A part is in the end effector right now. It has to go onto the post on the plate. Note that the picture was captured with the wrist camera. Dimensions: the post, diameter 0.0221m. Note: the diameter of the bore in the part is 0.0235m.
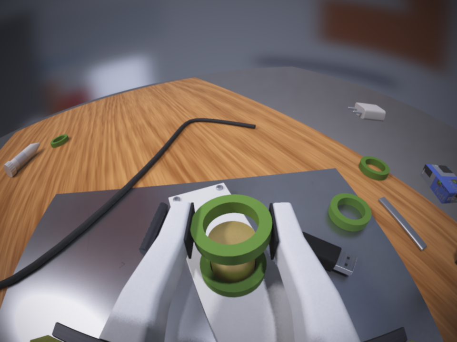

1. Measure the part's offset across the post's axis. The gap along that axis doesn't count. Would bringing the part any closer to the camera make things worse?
No
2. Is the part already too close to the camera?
No
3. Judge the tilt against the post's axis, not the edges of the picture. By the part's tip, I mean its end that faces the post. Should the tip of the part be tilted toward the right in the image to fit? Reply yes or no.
no
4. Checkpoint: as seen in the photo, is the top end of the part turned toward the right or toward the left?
left
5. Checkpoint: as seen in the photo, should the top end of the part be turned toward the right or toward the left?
right
